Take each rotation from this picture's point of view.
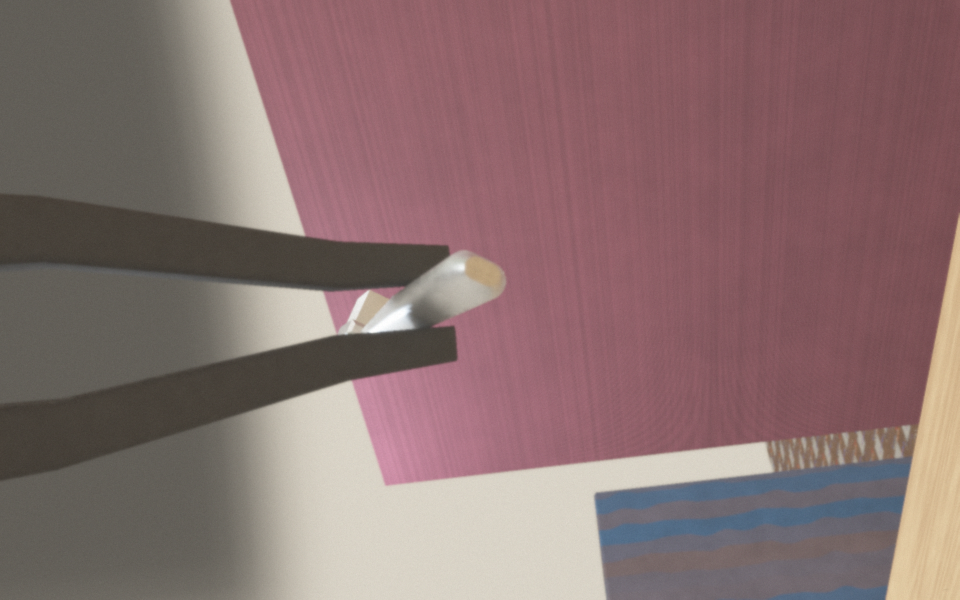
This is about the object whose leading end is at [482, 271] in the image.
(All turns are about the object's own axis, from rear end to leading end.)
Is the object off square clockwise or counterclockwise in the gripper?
clockwise
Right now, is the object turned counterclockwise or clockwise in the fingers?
clockwise
